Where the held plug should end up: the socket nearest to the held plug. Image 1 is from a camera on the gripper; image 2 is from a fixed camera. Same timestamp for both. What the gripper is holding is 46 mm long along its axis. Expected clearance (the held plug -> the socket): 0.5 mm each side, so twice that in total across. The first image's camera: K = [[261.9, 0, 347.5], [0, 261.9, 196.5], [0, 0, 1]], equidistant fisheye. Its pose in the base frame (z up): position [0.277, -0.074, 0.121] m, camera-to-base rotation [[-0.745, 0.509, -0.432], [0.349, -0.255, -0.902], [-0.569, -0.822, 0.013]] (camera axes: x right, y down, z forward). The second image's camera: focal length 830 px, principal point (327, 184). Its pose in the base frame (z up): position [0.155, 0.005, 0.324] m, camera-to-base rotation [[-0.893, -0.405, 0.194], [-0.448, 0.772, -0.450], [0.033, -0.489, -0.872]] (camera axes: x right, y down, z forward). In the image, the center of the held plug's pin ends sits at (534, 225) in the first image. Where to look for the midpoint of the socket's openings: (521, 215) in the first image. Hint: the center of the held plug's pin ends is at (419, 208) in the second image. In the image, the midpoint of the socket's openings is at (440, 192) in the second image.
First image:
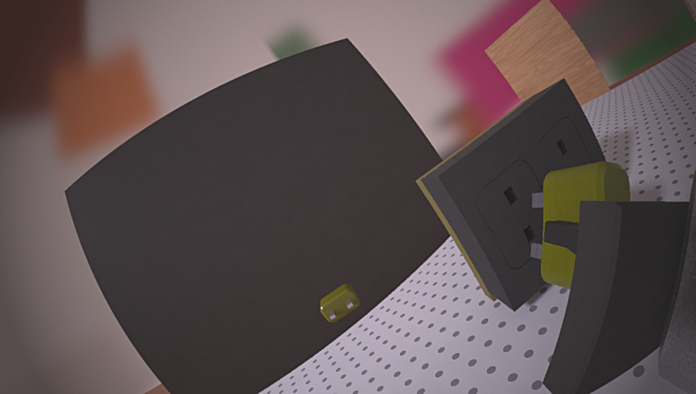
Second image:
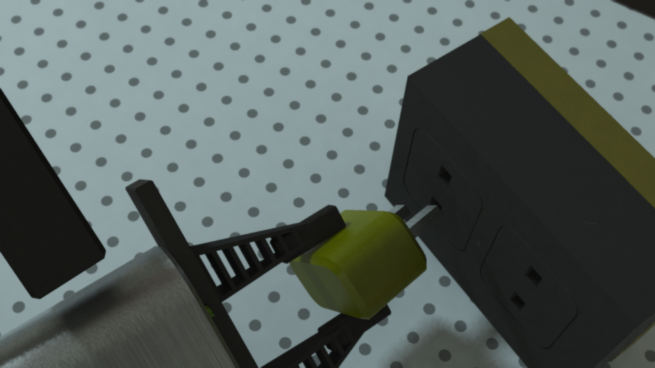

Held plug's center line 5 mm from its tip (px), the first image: (541, 225)
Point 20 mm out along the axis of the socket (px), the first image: (547, 218)
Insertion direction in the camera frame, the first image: [0.04, -0.01, 1.00]
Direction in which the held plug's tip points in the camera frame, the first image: [-0.05, 0.05, 1.00]
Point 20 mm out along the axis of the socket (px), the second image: (395, 220)
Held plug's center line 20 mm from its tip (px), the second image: (378, 242)
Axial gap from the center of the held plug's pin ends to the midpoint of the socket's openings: 8 mm
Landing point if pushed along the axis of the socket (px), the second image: (437, 197)
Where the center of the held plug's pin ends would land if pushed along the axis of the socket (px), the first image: (524, 223)

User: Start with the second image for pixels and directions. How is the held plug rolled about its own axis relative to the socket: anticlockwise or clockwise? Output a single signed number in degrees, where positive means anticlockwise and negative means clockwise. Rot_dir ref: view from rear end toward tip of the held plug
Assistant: -35.3

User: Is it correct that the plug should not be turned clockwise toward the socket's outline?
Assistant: Yes

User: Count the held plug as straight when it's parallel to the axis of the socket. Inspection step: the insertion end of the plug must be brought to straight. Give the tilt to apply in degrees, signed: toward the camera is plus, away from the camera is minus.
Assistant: 1.9°

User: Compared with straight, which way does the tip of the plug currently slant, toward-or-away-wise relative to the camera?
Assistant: Away from the camera

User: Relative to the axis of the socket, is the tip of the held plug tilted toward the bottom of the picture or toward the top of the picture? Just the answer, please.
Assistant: Up

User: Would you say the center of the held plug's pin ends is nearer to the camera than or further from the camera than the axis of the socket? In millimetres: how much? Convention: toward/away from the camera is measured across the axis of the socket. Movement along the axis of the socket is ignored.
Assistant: 4 mm further

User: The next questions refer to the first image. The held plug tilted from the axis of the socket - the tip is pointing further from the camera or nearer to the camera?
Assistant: Nearer

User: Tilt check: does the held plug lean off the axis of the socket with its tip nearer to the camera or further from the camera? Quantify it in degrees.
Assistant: 4.9° nearer
